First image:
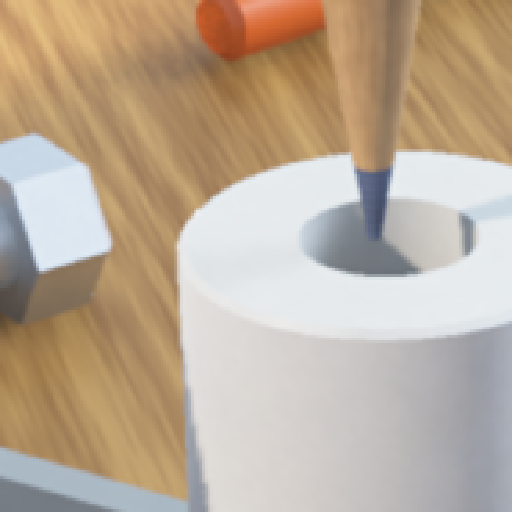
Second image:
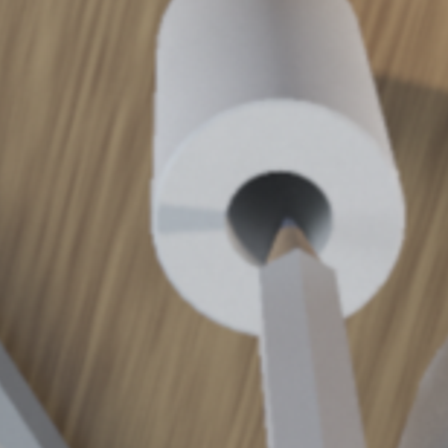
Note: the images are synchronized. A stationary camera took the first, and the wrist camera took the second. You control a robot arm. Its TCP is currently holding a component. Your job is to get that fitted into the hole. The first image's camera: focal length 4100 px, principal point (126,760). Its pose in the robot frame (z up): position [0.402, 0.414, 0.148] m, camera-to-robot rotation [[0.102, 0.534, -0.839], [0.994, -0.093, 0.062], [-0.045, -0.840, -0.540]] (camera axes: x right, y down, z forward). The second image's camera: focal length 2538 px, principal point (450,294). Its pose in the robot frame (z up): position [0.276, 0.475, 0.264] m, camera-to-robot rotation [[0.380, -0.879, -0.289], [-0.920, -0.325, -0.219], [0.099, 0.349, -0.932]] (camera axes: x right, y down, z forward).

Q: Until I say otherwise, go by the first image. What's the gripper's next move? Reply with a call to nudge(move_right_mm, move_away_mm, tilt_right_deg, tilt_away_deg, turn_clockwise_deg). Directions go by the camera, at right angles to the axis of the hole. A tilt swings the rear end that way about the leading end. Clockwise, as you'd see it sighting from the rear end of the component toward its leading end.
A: nudge(0.7, 0.3, 0, 0, 0)
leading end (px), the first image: (374,237)
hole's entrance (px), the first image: (388,236)
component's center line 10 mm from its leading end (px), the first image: (372,54)
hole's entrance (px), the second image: (279,221)
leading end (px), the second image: (288,222)
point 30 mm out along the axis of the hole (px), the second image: (293,349)
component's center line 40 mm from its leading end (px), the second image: (310,403)
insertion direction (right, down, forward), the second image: [-0.10, -0.35, 0.93]
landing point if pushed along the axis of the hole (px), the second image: (288,221)
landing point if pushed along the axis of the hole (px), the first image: (374,239)
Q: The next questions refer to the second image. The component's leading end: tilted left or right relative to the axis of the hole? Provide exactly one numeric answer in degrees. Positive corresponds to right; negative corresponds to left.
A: 0
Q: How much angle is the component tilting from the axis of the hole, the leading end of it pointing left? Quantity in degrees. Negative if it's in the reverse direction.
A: 0
